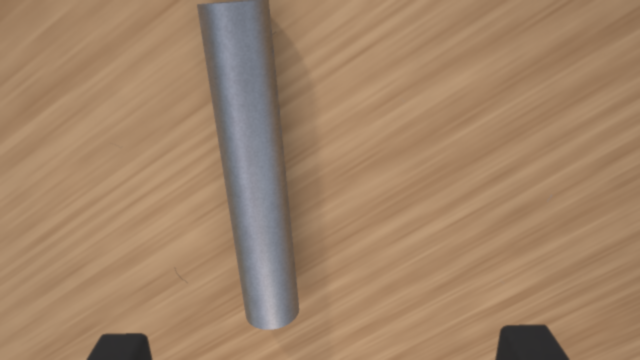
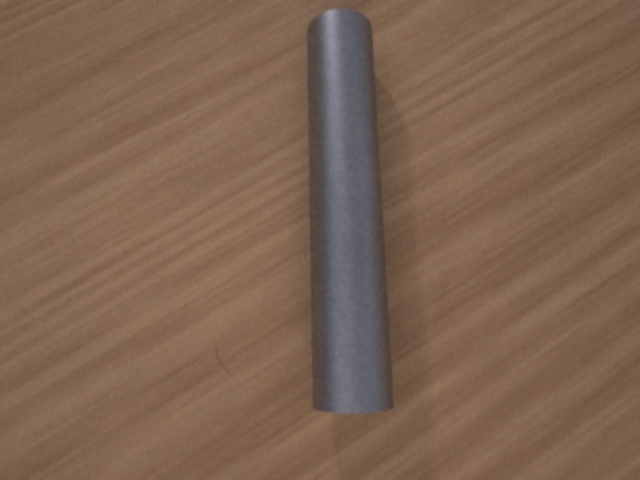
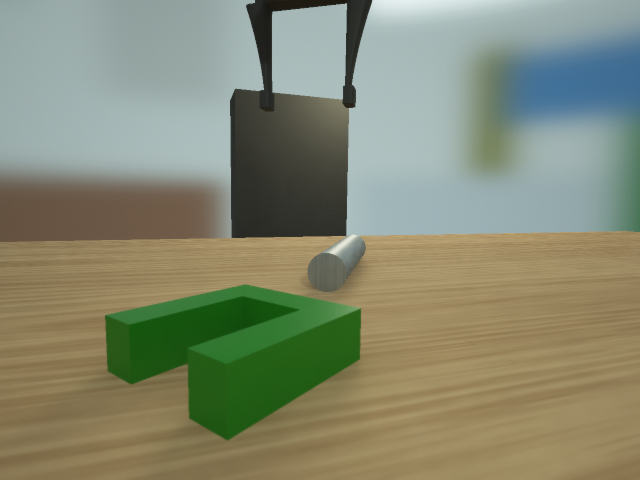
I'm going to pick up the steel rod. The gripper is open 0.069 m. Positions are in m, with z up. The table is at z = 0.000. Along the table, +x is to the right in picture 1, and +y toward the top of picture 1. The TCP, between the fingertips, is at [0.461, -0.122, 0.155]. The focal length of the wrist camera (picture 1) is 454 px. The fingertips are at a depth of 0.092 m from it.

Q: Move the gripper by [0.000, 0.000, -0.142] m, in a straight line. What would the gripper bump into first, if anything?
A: The steel rod
